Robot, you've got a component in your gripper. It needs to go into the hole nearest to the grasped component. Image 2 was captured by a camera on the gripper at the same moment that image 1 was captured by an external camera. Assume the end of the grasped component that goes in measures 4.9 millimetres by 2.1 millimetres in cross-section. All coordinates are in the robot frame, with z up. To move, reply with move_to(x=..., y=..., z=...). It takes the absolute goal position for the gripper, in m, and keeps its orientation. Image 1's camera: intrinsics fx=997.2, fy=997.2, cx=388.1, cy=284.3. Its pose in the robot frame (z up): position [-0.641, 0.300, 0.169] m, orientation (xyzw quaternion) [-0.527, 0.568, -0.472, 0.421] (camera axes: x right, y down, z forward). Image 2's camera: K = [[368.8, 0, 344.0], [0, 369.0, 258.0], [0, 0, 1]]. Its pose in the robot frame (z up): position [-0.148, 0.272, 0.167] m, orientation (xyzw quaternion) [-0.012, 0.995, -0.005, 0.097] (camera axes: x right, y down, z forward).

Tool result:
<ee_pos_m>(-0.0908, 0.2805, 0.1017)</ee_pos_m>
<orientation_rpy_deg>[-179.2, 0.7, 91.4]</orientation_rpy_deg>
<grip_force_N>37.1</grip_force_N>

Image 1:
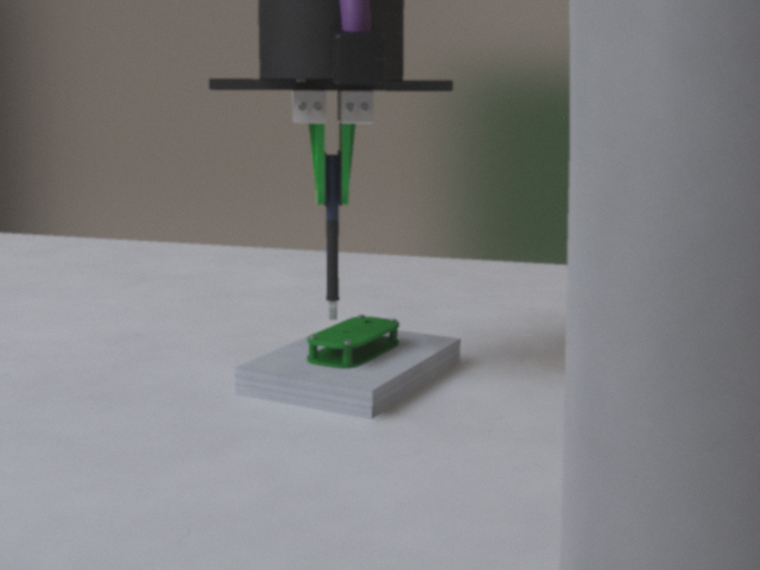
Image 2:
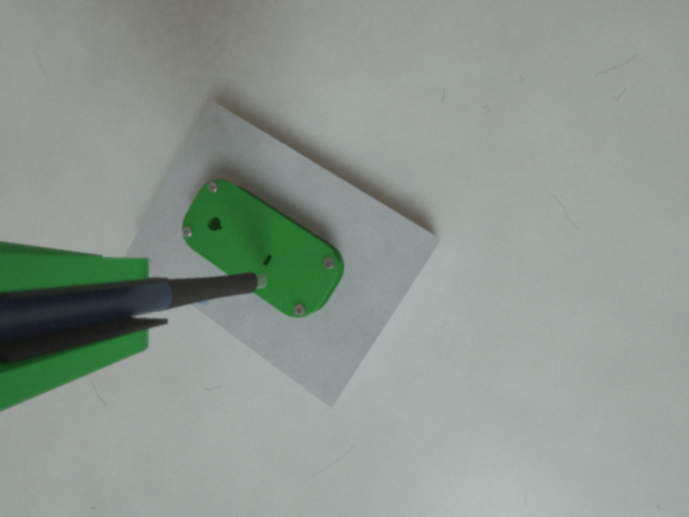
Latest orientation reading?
[-179.2, 0.7, 91.4]
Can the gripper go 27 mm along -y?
move_to(x=-0.0908, y=0.2535, z=0.1017)
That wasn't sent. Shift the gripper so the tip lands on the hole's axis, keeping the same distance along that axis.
move_to(x=-0.0885, y=0.2726, z=0.1017)
